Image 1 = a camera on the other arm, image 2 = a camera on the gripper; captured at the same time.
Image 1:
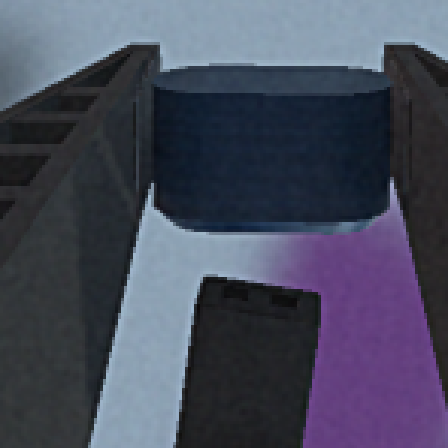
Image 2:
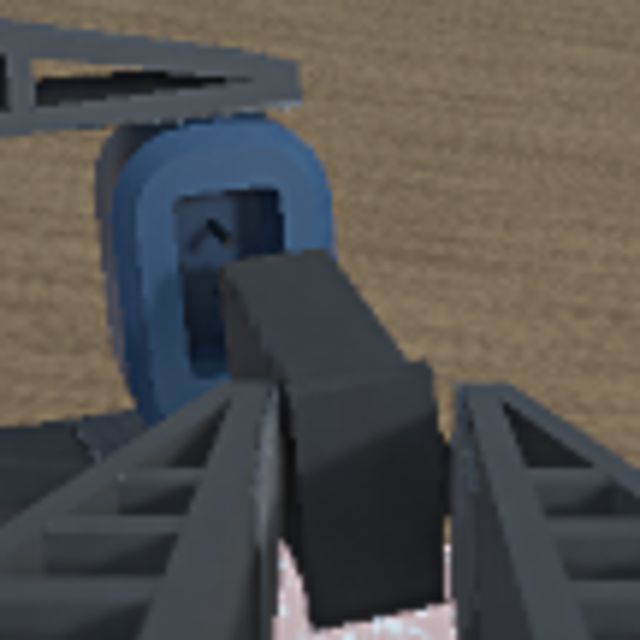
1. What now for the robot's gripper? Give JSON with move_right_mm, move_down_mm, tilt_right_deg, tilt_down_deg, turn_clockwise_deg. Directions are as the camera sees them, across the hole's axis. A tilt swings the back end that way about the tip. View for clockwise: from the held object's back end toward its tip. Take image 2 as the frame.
{"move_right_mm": -1.6, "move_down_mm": -2.3, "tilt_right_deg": -1, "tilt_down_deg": -8, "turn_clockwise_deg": 2}
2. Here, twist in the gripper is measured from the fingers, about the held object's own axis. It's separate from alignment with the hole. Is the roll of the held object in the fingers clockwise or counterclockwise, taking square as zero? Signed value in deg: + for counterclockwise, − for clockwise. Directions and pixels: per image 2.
4.3
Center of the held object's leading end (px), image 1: [259, 296]
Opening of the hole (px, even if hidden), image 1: [280, 211]
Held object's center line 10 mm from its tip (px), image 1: [248, 375]
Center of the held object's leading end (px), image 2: [282, 346]
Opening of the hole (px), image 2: [235, 283]
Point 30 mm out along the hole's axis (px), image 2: [317, 389]
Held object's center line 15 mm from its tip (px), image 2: [331, 432]
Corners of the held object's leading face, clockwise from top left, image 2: [216, 262], [330, 244], [344, 425], [236, 445]
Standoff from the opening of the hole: 11 mm
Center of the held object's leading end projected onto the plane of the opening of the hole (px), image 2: [255, 310]
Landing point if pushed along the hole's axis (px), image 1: [260, 206]
